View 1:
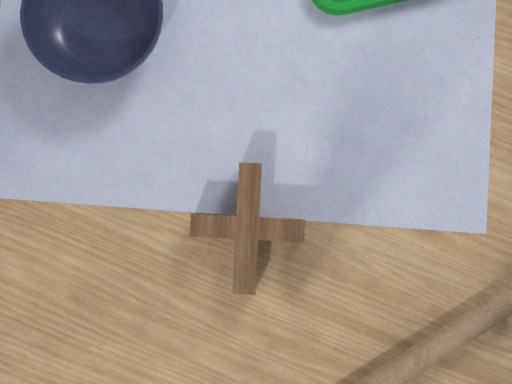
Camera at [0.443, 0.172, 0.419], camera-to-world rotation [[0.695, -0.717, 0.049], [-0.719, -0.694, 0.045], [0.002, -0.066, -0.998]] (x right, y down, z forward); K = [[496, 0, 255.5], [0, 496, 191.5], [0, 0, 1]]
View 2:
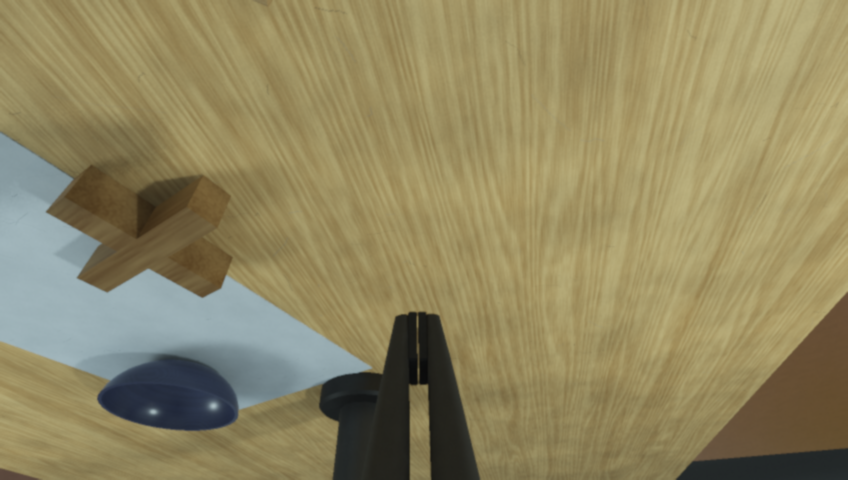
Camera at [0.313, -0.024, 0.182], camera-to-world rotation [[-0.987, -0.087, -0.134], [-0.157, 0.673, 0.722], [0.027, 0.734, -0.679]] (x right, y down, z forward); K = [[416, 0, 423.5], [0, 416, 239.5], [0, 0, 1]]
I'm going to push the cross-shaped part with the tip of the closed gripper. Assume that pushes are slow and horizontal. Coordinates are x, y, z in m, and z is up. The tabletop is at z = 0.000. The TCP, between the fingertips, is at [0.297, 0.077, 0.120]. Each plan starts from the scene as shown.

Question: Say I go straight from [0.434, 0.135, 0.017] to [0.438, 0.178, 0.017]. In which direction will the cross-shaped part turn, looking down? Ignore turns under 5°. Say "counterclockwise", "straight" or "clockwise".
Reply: straight

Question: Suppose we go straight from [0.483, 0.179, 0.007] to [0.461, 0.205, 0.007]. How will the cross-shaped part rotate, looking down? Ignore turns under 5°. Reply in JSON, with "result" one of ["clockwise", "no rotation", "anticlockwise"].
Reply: {"result": "anticlockwise"}

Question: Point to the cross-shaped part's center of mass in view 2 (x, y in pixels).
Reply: [152, 237]

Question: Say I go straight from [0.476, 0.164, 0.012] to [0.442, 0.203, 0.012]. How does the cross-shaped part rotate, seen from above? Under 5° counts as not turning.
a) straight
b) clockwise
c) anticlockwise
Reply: c

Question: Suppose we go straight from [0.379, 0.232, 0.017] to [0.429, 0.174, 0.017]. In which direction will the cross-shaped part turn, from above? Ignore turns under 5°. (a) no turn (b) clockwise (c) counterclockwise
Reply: c

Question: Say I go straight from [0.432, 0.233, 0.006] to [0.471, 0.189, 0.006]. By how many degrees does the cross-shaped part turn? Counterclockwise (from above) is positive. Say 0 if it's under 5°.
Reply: -30

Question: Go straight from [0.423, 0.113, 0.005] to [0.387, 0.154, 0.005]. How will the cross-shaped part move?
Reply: It slides, and turns clockwise by about 30° (seen from above).

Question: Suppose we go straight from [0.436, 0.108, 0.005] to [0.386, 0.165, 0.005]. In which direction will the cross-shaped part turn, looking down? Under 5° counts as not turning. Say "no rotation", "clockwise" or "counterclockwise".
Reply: clockwise

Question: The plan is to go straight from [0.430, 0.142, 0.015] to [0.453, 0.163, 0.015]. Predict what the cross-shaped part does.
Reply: It slides, and turns counterclockwise by about 20° (seen from above).

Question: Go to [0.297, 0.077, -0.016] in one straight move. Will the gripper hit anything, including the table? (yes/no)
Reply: yes

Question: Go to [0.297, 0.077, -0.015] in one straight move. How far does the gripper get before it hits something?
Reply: About 0.121 m

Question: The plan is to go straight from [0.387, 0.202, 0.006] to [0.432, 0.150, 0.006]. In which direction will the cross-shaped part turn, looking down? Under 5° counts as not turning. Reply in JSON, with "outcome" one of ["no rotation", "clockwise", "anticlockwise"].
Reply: {"outcome": "anticlockwise"}

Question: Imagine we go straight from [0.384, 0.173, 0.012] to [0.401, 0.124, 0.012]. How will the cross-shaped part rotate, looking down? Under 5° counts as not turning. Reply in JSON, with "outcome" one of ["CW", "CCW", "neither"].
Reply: {"outcome": "CCW"}
